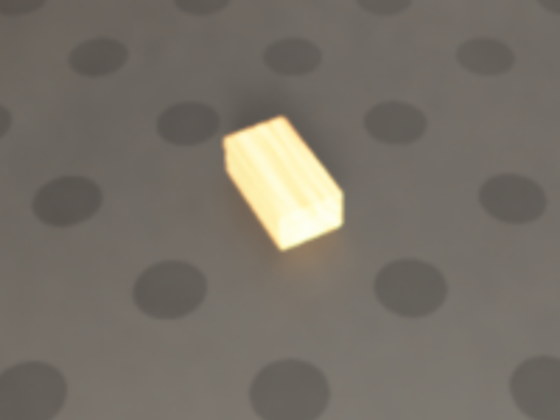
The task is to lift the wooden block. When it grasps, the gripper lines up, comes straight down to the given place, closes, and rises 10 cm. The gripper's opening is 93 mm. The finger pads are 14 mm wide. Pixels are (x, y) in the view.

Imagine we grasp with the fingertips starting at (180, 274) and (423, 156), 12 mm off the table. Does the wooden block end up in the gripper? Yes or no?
Yes
